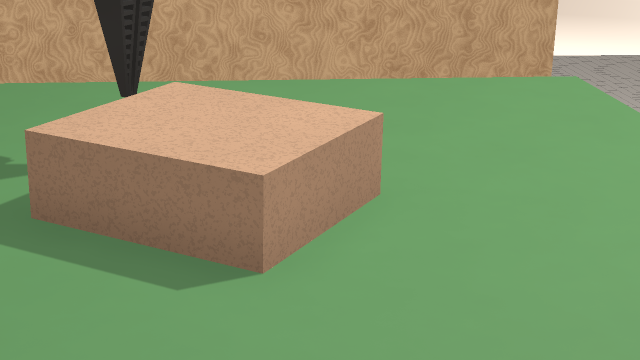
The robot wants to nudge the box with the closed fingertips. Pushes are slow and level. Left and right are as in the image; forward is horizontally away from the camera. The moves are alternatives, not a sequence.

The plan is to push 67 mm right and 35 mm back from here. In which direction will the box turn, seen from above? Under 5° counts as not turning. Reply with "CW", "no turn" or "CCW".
CW

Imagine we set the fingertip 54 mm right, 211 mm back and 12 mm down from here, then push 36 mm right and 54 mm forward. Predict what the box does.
It slides, and turns counterclockwise by about 10° (seen from above).

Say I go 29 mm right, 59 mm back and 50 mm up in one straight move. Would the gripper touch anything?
No.

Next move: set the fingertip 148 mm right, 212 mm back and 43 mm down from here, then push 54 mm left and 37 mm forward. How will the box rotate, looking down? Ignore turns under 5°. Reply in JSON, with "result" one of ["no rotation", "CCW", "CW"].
{"result": "CW"}

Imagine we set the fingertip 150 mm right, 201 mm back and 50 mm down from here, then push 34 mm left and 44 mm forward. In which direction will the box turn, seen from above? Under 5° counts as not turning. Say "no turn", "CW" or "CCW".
no turn

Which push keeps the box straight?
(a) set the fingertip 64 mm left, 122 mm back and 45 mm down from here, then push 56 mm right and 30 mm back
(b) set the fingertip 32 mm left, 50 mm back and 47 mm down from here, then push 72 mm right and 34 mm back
(b)

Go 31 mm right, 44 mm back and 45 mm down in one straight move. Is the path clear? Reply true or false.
false

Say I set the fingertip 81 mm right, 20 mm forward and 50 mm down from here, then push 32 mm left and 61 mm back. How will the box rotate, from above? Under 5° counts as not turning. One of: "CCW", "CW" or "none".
CCW

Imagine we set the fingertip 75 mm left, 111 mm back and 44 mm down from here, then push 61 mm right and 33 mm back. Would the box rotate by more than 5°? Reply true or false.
true

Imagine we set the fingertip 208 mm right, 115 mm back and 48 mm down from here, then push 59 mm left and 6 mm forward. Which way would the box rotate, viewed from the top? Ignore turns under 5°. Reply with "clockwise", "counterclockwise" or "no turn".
no turn

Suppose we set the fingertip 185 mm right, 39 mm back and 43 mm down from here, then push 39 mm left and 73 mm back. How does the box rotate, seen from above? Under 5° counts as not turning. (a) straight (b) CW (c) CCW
b

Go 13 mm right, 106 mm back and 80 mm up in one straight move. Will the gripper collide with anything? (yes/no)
no

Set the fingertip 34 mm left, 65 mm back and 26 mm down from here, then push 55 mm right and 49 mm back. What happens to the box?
It slides, and turns counterclockwise by about 15° (seen from above).
